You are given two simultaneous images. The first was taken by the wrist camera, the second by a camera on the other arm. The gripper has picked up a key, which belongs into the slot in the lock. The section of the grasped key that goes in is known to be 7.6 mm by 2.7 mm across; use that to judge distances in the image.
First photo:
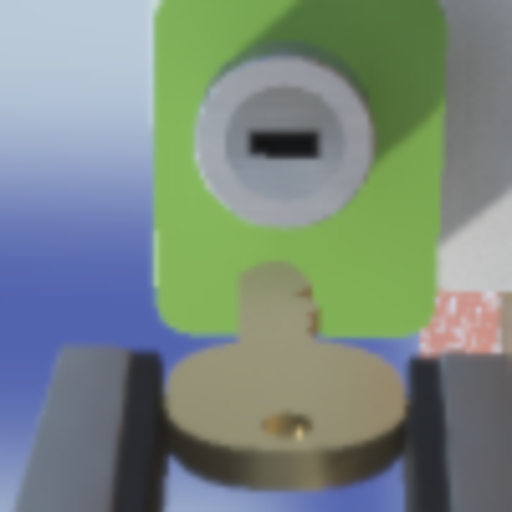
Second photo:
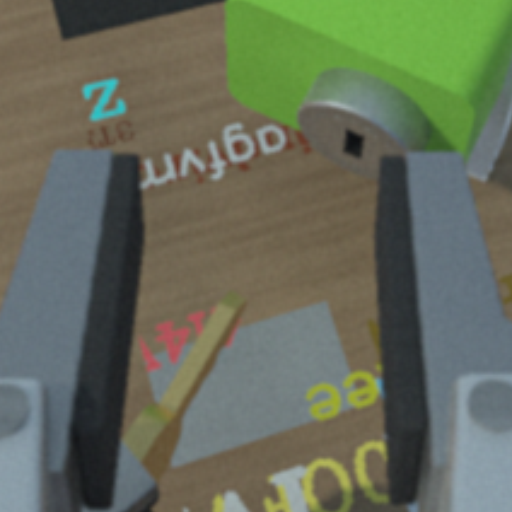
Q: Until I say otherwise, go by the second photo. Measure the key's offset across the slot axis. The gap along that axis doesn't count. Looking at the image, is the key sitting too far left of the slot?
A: Yes
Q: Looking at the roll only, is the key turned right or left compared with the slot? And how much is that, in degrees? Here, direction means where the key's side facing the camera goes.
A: 0 deg
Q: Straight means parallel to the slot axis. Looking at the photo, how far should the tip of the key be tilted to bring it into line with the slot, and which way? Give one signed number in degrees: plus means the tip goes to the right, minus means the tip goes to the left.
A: -2°
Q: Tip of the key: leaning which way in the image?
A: Right
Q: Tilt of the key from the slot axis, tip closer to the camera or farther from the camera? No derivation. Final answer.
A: Closer
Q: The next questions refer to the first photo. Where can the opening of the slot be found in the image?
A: (284, 144)
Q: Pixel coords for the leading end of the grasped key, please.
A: (276, 274)
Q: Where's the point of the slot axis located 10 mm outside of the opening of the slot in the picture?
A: (282, 170)
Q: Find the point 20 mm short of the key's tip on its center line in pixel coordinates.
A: (282, 366)
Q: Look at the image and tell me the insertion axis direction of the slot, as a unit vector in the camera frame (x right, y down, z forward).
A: [-0.08, -0.29, 0.95]
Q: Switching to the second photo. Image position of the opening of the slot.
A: (353, 144)
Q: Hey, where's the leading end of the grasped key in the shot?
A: (239, 297)
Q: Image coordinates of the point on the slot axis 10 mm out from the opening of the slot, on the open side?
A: (325, 196)
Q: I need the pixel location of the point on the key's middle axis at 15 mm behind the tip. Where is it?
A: (184, 389)
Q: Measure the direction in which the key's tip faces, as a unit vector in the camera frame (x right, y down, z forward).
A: [0.45, -0.75, 0.49]
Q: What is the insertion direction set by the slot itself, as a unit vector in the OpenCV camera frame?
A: [0.41, -0.74, 0.54]
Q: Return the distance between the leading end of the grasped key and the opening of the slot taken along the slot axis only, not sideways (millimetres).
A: 30.1
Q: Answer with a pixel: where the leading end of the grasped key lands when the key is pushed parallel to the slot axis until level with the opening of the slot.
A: (330, 133)
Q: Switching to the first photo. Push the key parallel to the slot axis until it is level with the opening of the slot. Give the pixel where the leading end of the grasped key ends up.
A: (283, 178)
